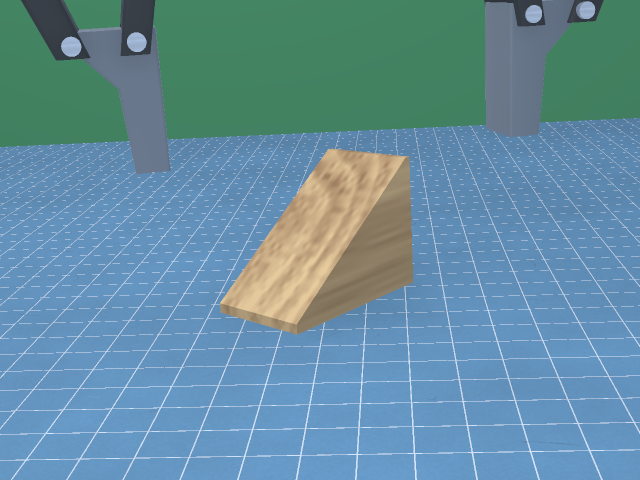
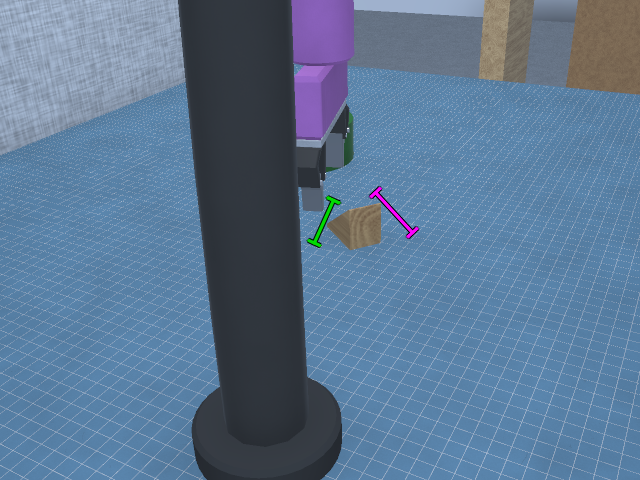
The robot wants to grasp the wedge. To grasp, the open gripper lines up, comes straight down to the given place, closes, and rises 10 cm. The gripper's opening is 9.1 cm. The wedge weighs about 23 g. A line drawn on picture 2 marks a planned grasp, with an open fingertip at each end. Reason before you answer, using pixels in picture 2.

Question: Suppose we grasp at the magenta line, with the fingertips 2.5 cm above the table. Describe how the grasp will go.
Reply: Open fingertips: [375, 192] and [412, 232]
Way in: clear.
Between the pads: nothing. They close 0.7 cm to the side of it.
Answer: The fingers miss it, and close on air.
